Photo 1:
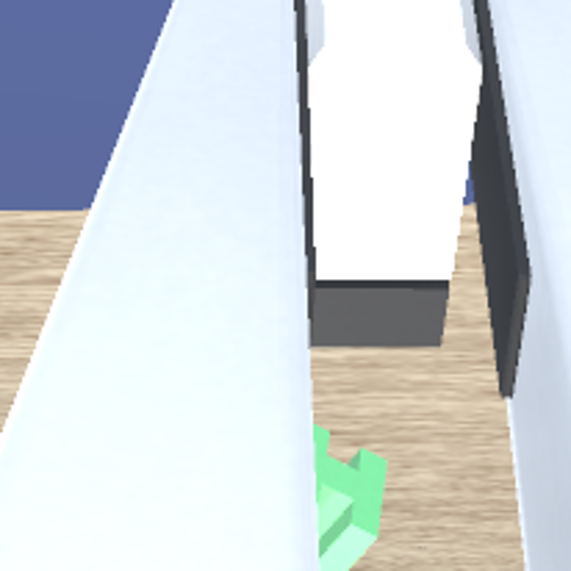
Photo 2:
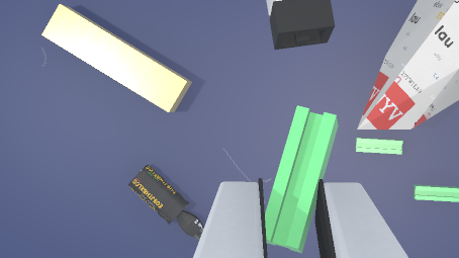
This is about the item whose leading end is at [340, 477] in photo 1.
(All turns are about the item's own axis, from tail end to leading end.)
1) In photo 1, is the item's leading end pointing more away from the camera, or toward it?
toward
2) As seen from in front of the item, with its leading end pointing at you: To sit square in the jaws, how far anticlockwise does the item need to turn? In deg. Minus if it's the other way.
12
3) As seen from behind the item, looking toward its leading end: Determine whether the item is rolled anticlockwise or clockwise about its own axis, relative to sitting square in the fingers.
anticlockwise
